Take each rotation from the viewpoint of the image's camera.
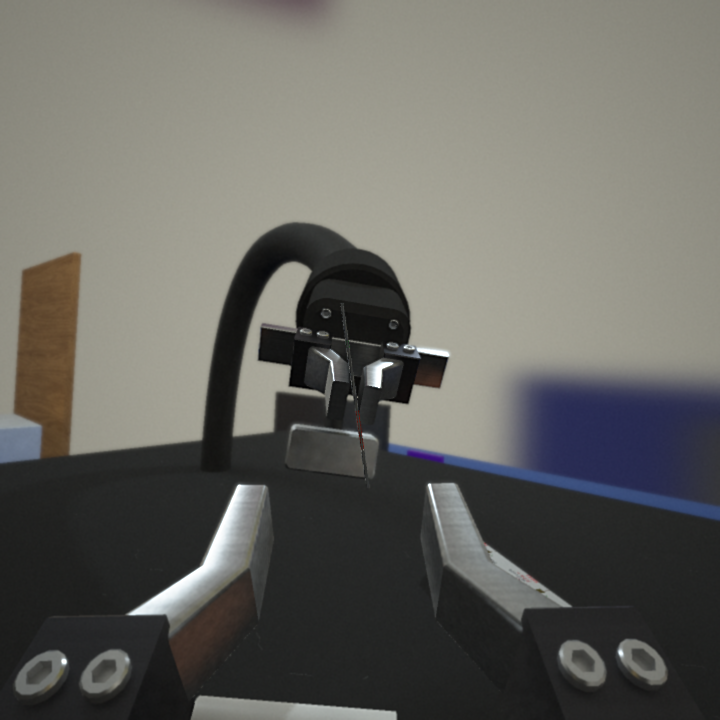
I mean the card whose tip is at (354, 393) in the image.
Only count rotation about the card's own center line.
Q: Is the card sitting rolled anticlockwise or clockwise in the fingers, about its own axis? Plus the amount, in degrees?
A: Anticlockwise, 16 degrees
